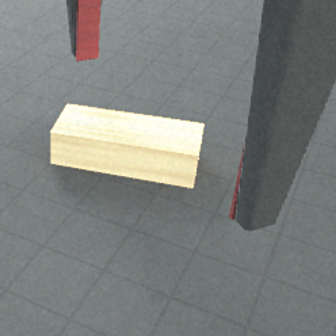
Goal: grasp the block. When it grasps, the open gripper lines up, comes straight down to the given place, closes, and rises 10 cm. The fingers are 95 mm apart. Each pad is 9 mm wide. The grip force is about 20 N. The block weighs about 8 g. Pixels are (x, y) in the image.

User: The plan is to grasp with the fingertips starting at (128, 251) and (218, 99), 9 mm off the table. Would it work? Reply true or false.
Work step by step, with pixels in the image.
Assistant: Way in: clear.
The fingers overlap it by 4 mm from their tips.
Width at the pads: 20 mm
Once gripped, the pads press on it head-on.
Weight: about 8 g
Center of mass: (126, 143), 22 mm horizontally from the middle of where it's gripped
The pads can hold that.
Answer: true
